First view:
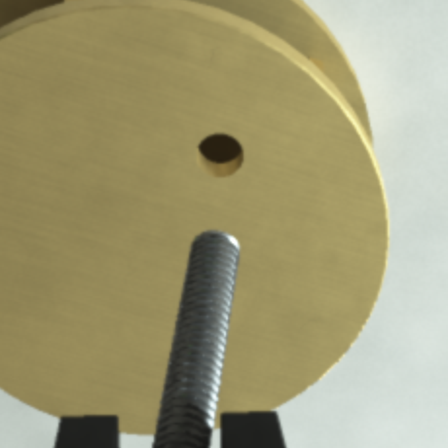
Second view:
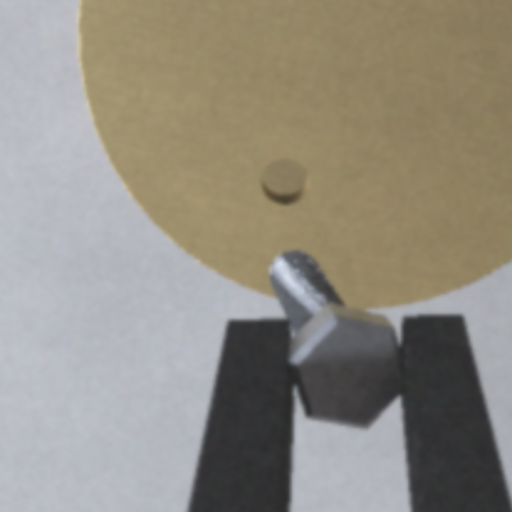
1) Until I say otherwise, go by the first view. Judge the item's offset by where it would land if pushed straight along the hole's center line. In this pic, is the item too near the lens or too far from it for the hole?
Too near
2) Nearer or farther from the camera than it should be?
nearer
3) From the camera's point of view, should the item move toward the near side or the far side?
Toward the far side.
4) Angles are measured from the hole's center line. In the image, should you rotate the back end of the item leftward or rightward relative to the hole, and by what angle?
Rightward, 5°
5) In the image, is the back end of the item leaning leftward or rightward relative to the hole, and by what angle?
Leftward, 5°
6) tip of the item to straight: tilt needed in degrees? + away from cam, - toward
+11°
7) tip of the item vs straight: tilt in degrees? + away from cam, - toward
-11°
